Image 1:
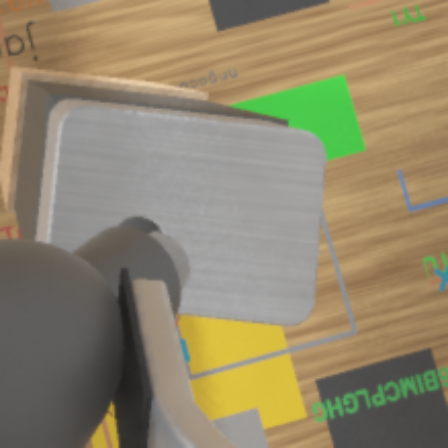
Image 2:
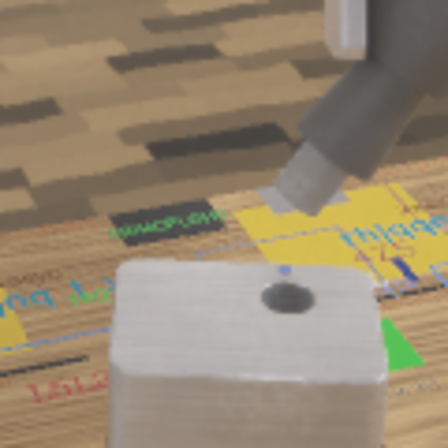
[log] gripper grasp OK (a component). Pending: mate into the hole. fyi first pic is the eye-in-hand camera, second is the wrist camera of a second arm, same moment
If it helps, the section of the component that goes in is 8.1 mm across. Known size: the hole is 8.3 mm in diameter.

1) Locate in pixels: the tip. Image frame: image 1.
[162, 263]
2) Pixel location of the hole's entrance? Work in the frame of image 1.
[138, 245]
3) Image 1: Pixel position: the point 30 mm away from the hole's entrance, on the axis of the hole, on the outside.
[181, 297]
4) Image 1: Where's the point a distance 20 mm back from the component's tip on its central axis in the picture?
[87, 306]
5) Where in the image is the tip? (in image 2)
[295, 198]
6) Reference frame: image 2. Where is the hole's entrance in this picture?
[287, 297]
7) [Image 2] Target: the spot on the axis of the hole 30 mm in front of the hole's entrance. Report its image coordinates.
[296, 127]
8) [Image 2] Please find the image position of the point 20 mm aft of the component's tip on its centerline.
[376, 97]
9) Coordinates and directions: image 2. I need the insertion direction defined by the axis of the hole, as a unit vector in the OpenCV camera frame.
[0.01, 0.94, 0.35]
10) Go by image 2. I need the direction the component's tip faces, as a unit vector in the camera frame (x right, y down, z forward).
[-0.58, 0.79, 0.20]
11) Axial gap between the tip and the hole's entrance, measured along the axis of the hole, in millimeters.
18.6 mm
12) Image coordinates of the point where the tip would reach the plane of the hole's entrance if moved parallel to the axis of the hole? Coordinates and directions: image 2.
[289, 303]
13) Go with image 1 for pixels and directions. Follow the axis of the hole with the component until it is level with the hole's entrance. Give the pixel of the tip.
[138, 235]
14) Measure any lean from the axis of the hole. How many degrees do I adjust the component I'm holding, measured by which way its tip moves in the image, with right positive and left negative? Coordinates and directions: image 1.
-36°
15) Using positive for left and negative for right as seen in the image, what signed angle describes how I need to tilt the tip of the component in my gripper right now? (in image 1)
36°
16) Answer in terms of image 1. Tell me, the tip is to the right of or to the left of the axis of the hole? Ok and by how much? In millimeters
0.1 mm left
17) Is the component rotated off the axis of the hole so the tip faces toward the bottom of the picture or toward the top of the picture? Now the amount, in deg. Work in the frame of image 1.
3° up
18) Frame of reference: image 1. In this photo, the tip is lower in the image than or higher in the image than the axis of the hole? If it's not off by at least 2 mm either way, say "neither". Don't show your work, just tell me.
neither
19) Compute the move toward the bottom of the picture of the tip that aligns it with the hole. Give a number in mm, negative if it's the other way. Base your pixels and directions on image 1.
1.5
